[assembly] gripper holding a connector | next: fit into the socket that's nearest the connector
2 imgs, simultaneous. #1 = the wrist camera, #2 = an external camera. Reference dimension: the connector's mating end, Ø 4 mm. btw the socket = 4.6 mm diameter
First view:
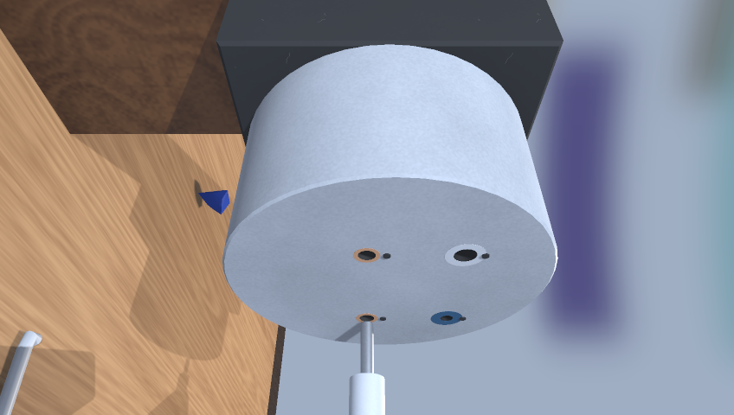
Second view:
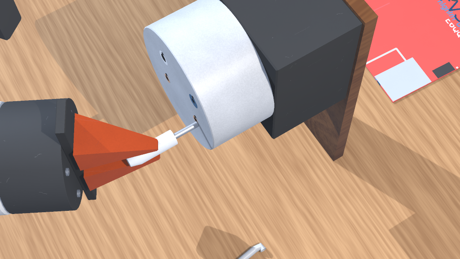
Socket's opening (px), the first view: [366, 318]
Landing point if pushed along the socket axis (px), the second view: [198, 123]
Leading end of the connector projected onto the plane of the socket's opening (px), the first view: [366, 321]
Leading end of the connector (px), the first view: [366, 322]
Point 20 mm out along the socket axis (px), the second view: [169, 135]
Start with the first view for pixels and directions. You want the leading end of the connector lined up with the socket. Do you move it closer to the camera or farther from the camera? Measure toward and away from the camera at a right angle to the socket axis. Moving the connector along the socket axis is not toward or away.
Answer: Closer
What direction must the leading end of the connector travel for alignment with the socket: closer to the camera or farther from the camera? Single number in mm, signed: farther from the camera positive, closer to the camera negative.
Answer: -2.8
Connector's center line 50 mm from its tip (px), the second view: [129, 161]
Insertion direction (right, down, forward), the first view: [0.00, -0.79, 0.61]
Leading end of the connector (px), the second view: [197, 123]
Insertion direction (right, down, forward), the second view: [0.85, -0.48, 0.22]
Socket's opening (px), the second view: [195, 120]
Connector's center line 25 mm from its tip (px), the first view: [366, 403]
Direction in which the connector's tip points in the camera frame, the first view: [0.00, -0.79, 0.61]
